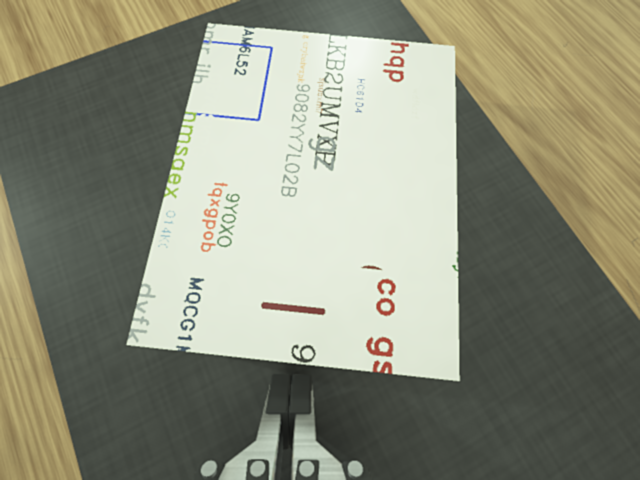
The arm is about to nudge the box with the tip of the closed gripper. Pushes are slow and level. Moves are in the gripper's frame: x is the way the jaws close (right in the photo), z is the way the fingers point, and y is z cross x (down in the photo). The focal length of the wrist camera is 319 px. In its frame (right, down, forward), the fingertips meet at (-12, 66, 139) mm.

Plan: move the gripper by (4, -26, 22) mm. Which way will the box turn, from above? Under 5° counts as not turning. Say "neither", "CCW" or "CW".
neither

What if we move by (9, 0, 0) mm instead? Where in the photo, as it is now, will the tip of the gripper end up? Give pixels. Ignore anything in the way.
(312, 392)
